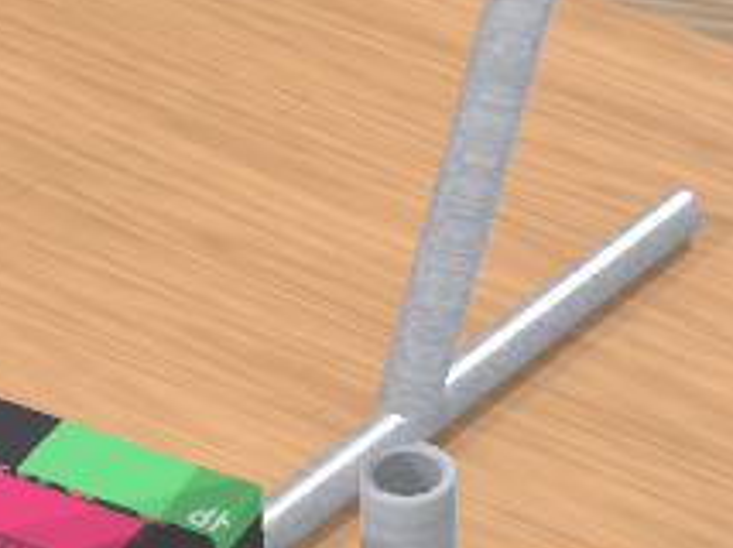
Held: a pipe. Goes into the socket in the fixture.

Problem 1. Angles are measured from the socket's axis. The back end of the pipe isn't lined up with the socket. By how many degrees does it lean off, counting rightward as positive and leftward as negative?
+14°
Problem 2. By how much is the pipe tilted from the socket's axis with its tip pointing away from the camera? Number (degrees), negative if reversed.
-9
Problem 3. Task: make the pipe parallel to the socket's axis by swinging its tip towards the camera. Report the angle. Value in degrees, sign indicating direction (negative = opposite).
-9
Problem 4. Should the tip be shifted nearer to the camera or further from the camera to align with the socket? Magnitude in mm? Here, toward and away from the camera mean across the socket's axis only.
12 mm nearer
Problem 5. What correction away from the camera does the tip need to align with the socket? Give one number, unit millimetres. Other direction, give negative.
-12
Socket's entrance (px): [407, 470]
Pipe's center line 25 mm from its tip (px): [452, 239]
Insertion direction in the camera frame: [-0.06, 0.82, 0.57]
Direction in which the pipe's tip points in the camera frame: [-0.28, 0.88, 0.40]
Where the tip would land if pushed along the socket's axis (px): [407, 410]
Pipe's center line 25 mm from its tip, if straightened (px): [406, 251]
